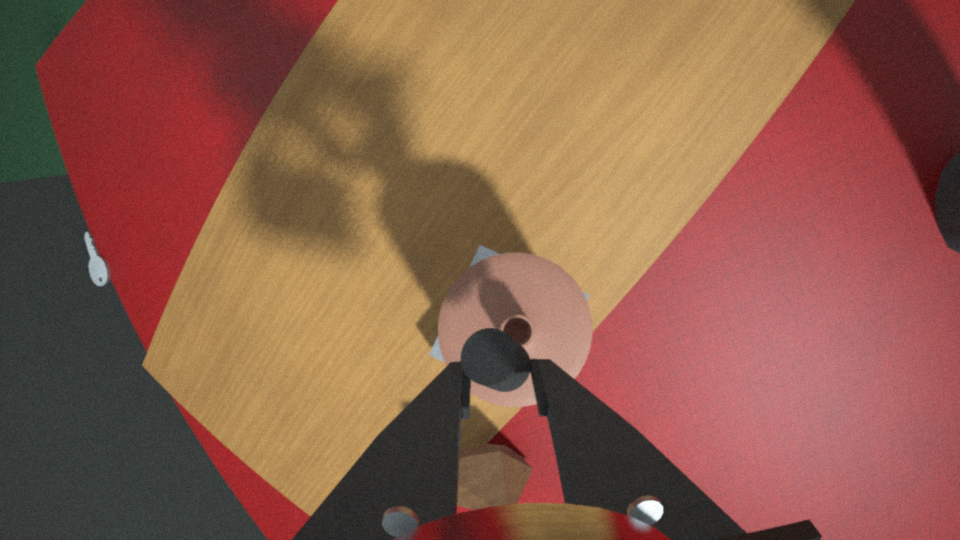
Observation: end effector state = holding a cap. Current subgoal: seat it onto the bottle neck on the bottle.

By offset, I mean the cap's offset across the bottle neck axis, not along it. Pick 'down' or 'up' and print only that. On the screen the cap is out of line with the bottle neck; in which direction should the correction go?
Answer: up

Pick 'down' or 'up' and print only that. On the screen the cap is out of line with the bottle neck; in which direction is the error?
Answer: down

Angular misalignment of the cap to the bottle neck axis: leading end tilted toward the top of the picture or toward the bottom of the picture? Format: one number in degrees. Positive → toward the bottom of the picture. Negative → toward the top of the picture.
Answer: 14.0

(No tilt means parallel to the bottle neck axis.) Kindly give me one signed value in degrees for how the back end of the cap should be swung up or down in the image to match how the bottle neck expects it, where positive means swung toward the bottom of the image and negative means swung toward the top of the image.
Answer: +14.0°

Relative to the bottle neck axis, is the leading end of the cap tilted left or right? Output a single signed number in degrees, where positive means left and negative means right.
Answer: -16.0
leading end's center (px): [505, 366]
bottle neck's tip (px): [517, 331]
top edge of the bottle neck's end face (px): [517, 314]
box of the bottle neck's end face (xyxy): [500, 314, 534, 349]
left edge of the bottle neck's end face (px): [499, 331]
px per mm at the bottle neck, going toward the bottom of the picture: 2.8
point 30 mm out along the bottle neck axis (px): [521, 335]
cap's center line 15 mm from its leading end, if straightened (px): [506, 371]
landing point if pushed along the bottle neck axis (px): [504, 362]
